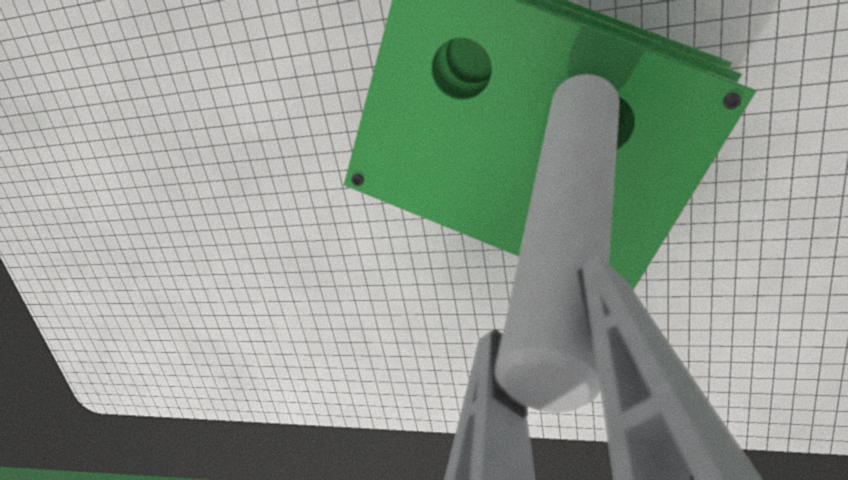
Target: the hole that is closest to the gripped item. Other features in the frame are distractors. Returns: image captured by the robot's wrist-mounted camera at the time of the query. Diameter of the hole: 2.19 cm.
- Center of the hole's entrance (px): (602, 124)
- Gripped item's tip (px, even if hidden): (585, 101)
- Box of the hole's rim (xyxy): [570, 92, 635, 153]
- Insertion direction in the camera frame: [0.25, -0.46, 0.85]
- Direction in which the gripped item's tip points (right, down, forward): [0.26, -0.68, 0.69]
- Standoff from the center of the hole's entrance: 8.2 mm
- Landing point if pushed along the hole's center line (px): (586, 94)

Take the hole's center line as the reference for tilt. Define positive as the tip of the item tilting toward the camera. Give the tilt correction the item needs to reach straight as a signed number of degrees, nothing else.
-15

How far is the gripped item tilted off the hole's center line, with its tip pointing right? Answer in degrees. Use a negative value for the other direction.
3

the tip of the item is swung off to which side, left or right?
right

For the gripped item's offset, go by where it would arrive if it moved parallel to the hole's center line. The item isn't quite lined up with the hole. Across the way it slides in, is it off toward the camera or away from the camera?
toward

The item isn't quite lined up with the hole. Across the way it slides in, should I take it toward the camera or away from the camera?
away
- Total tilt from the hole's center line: 16 deg
